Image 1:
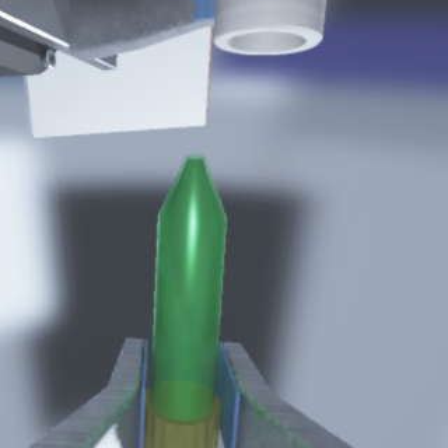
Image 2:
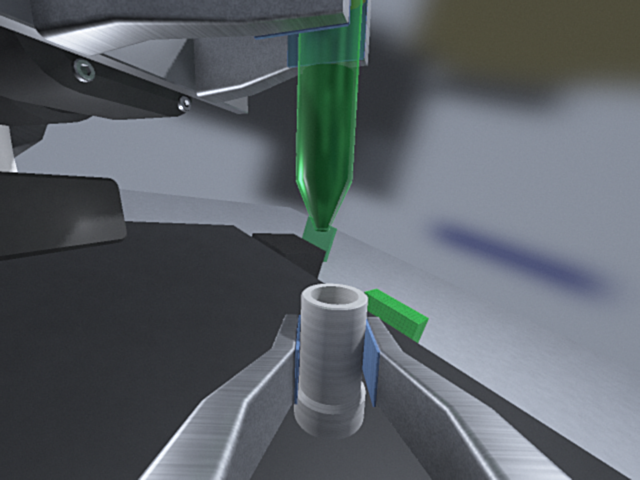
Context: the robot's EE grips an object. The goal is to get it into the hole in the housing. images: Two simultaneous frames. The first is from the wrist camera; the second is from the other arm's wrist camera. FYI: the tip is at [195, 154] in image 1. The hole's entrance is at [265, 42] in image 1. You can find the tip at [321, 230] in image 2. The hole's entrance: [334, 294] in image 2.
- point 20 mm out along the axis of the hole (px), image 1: [257, 146]
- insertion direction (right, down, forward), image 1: [0.04, -0.99, -0.17]
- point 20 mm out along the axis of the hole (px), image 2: [337, 231]
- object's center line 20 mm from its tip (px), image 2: [325, 150]
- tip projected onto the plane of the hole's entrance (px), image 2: [318, 310]
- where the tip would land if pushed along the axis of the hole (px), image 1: [202, 38]
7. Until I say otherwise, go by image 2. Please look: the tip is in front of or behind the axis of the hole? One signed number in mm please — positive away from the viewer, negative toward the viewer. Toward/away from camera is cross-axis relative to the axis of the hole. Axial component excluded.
-12
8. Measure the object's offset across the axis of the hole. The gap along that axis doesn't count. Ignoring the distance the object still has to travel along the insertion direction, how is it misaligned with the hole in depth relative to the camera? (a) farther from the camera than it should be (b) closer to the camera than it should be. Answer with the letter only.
b
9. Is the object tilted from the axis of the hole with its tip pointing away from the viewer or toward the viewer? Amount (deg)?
0°
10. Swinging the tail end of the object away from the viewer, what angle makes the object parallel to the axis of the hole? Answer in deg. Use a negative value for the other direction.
0
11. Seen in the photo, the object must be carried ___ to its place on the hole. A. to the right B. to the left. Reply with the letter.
A
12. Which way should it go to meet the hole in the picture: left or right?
Right
